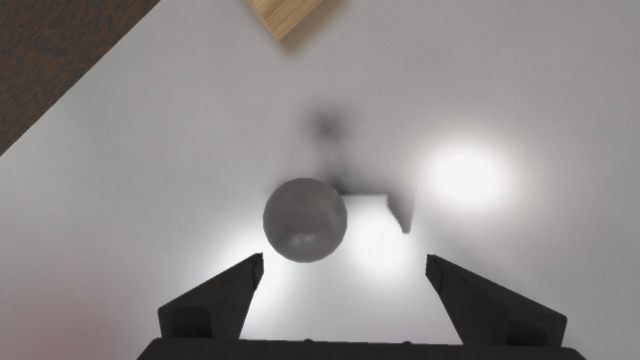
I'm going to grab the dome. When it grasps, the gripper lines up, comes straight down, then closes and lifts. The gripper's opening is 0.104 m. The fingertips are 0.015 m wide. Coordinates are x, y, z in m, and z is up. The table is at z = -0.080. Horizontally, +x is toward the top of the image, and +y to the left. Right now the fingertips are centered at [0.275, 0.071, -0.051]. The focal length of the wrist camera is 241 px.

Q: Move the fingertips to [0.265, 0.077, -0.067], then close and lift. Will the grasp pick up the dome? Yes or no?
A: No

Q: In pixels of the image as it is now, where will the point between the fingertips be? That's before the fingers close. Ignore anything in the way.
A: [333, 263]

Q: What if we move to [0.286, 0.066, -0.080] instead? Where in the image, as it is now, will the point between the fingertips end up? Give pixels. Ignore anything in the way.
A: [348, 228]
